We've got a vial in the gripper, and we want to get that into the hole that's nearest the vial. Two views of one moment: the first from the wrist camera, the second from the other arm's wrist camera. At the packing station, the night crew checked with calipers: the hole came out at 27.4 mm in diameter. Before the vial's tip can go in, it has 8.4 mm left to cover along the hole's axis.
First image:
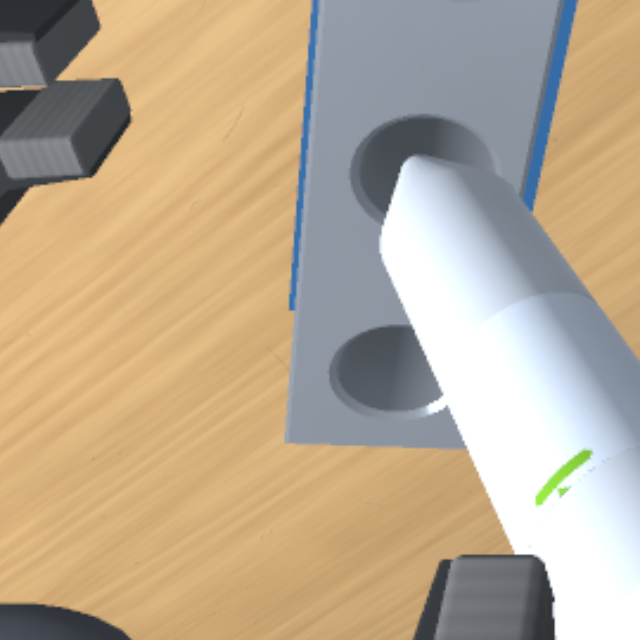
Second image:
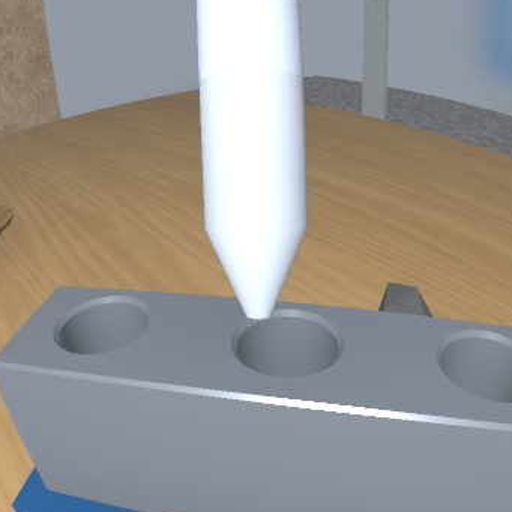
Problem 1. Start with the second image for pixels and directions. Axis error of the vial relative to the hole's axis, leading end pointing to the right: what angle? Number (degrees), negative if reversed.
0
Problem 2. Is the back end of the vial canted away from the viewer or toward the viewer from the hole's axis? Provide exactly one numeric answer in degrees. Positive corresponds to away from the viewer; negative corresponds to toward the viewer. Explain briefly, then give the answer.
If it were straight, the vial would be seen about 56° from end-on
It's seen about 77° from end-on
Its back end leans 77 - 56 = 21° away from the viewer, so its leading end points toward the viewer
=> +21
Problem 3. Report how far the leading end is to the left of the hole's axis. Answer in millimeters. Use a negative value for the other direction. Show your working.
Leading end at (258, 316), hole at (287, 340)
Gap along the axis ≈ 8.4 mm
Pushed straight in, it lands at (259, 342)
Its miss has a component of 28.1 px to the left
Scale that way ≈ 3.74 px/mm
Offset = 28.1 / 3.74 = 7.5 mm
=> +7.5
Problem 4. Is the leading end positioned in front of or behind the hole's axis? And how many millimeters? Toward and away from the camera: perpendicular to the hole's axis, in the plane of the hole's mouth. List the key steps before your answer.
The second image: leading end at (258, 316), hole at (287, 340)
The first image: leading end at (417, 168), hole at (427, 178)
Let g be the gap along the axis, d the offset away from the second image's camera, and s the offset to the right in the second image
s ≈ -7.5 mm
In the second image it looks 6.2 mm out along the axis: 0.8 g + 0.6 d + 0.02 s = 6.2
In the first image it looks -2.1 mm across the axis (right is positive): 0.98 d + 0.19 s = -2.1
Solving: g = 8.5 mm, d = -0.7 mm
=> in front, 0.7 mm
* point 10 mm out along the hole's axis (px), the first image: (423, 205)
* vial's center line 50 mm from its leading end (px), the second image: (252, 119)
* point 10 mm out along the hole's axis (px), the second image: (287, 309)
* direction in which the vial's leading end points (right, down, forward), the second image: [0.04, 0.95, 0.32]
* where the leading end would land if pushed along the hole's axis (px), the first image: (421, 147)
